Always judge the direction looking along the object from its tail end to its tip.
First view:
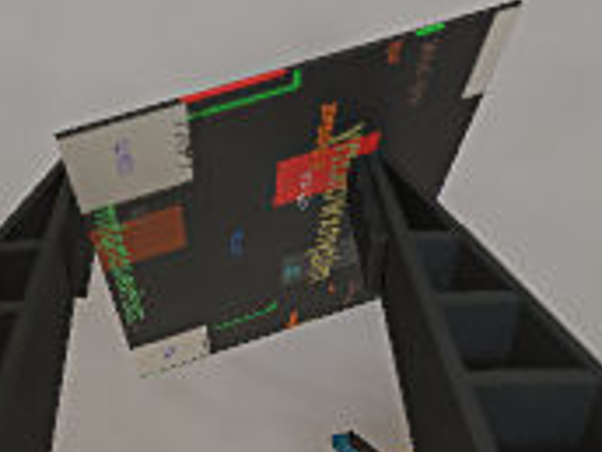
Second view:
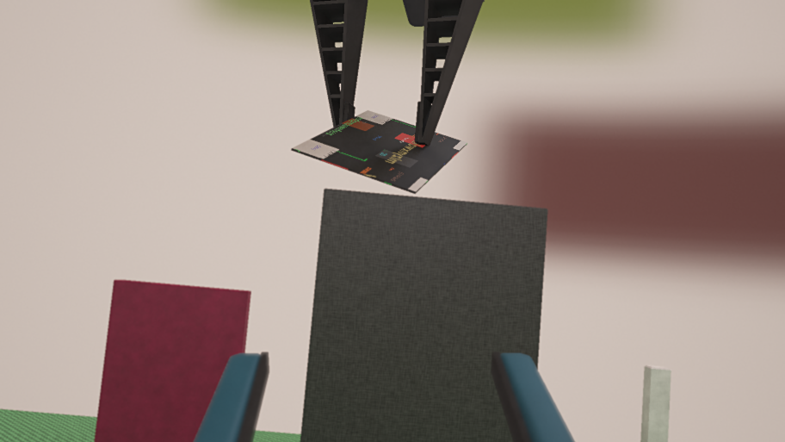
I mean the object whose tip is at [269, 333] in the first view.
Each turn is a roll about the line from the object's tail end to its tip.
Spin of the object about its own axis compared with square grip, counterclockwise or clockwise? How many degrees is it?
18° counterclockwise

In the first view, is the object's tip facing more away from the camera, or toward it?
Away

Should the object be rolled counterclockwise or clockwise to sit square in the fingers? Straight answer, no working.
Clockwise
